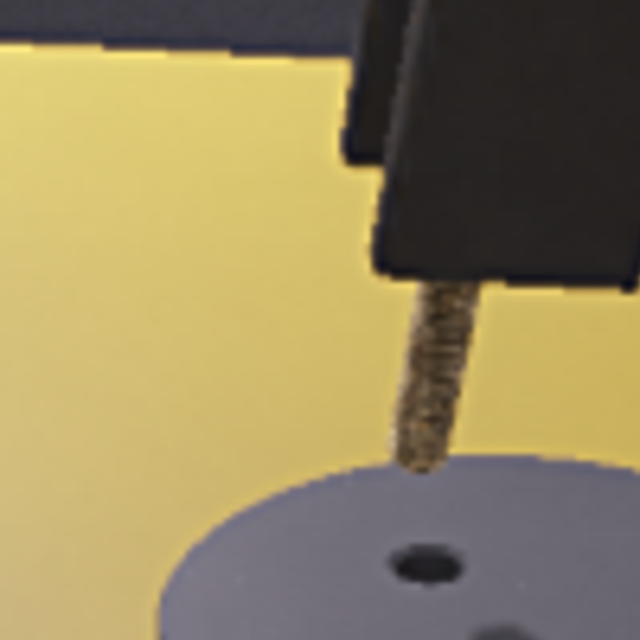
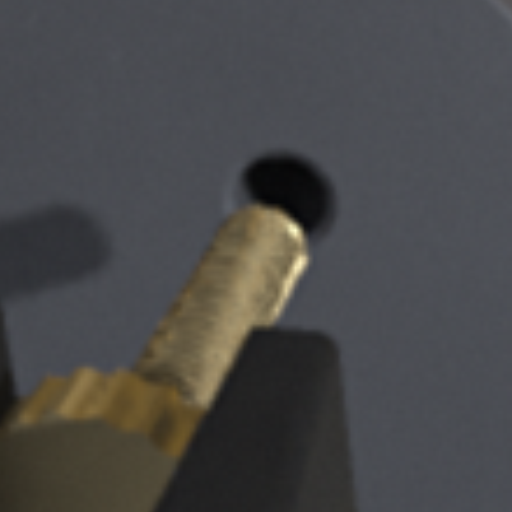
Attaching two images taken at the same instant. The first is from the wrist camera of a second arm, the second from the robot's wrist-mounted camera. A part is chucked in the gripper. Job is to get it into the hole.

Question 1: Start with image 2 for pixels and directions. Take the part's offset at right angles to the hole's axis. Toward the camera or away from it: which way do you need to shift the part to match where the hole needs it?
Away

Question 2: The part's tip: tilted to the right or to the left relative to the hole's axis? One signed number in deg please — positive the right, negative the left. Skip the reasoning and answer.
8

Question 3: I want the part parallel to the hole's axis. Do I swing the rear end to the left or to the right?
right

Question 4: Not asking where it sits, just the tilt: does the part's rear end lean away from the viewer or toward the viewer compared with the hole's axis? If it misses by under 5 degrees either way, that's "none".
away

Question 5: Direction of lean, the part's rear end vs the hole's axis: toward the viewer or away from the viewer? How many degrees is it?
away, 10 degrees
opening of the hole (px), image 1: (429, 563)
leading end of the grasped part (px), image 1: (416, 456)
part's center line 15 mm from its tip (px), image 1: (442, 321)
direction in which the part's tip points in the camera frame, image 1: [-0.20, 0.84, 0.50]
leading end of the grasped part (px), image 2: (263, 243)
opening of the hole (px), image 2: (279, 202)
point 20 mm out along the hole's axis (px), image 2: (252, 310)
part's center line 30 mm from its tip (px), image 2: (120, 492)
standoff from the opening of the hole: 12 mm
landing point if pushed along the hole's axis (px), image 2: (278, 184)
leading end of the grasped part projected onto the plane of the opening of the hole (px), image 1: (416, 564)

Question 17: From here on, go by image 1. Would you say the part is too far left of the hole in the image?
Yes

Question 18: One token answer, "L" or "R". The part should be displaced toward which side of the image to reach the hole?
R
